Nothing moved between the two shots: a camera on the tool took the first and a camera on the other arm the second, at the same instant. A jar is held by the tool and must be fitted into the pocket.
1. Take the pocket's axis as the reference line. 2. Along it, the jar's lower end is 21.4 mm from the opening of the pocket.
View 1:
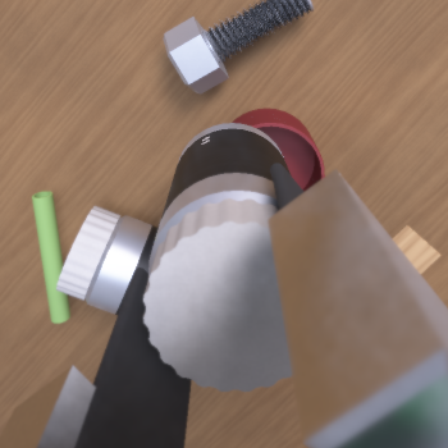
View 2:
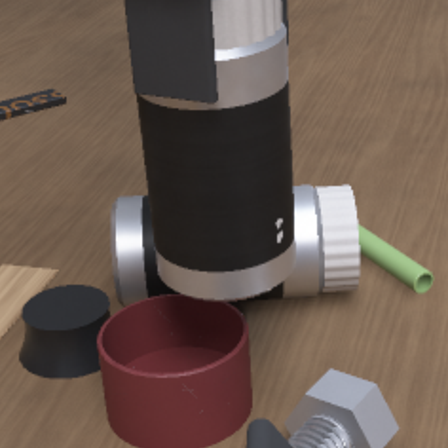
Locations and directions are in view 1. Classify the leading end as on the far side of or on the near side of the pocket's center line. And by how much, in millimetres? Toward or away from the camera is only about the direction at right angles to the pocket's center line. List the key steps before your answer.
View 1: leading end at (231, 175), pocket at (270, 176)
View 2: leading end at (227, 267), pocket at (173, 331)
Let g be the gap along the axis, d the offset away from view 1's camera, and s the offset to the right in view 1
s ≈ -14.4 mm
In view 1 it looks -2.7 mm out along the axis: 0.35 g + 0.93 d + 0.09 s = -2.7
In view 2 it looks 16.5 mm out along the axis: 0.84 g + 0.49 d - 0.22 s = 16.5
Solving: g = 21.5 mm, d = -9.6 mm
So: Near side, 9.6 mm

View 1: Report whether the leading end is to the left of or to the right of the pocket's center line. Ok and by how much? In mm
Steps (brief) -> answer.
Leading end at (231, 175), pocket at (270, 176)
Gap along the axis ≈ 21.4 mm
Pushed straight in, it lands at (232, 156)
Its miss has a component of 36.0 px left
Scale that way ≈ 2.5 px/mm
Offset = 36.0 / 2.5 = 14.4 mm
So: Left, 14.4 mm

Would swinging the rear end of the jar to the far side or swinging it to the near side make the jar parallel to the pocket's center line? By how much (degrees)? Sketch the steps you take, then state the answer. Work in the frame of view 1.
Leading end at (231, 175)
50 mm back along its center line: (234, 236)
If it were straight, that would be at (229, 241)
The difference has a component of 4.4 px to the near side
At about 3.53 px/mm, that's 4.4 / 3.53 = 1.2 mm
Its rear end leans asin(1.2 / 50) = 1° that way, so its leading end points to the far side
So: Far side, 1°

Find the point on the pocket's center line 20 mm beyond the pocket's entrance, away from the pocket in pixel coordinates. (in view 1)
(273, 195)

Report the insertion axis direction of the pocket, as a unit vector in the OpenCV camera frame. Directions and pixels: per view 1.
[-0.01, -0.22, 0.97]

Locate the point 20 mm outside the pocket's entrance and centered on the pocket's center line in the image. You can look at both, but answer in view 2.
(167, 272)

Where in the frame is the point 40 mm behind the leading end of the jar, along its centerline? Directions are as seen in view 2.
(217, 138)

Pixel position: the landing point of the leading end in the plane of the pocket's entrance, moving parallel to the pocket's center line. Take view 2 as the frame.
(231, 330)
